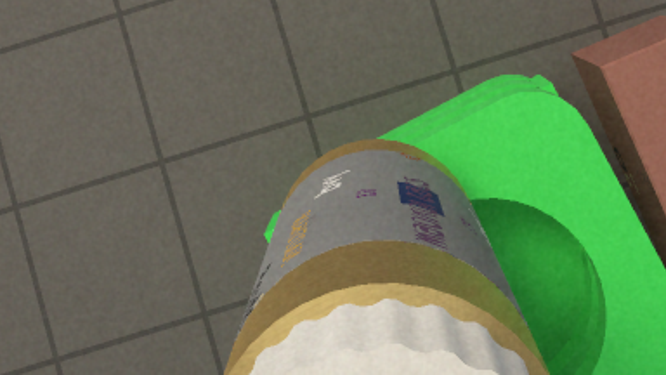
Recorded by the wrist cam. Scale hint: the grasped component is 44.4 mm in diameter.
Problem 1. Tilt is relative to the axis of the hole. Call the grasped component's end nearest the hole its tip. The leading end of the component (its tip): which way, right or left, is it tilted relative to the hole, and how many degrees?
Left, 2°

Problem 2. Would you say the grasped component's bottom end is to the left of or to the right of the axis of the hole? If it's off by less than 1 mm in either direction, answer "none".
left

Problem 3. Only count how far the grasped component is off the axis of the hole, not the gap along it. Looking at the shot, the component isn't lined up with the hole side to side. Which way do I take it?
Right

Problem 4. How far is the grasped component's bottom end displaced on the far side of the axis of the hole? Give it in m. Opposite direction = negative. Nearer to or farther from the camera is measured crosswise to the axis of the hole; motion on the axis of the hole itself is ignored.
-0.0208

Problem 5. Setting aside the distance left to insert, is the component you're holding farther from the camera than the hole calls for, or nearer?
Nearer
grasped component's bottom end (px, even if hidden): (377,239)
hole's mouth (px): (492,313)
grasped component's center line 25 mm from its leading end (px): (379,280)
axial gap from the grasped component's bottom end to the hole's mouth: 0.0050 m
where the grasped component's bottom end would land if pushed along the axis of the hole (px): (377,232)
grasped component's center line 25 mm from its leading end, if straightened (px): (375,280)
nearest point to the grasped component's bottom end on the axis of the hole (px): (495,322)
